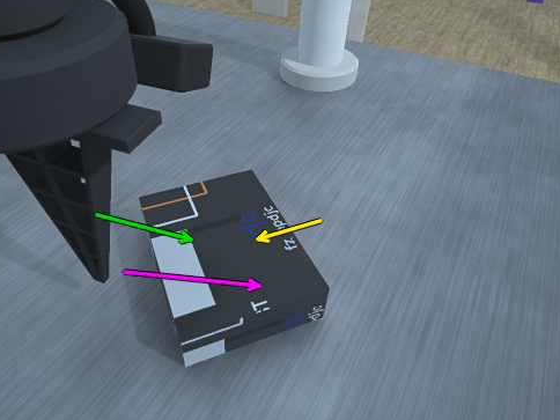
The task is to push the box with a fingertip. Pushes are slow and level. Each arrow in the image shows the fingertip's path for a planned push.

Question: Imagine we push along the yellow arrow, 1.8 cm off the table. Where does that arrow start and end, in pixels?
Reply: From (320, 220) to (257, 239)

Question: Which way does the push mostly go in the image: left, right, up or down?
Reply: left

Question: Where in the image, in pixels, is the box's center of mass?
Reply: (223, 252)

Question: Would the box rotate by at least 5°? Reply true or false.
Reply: false
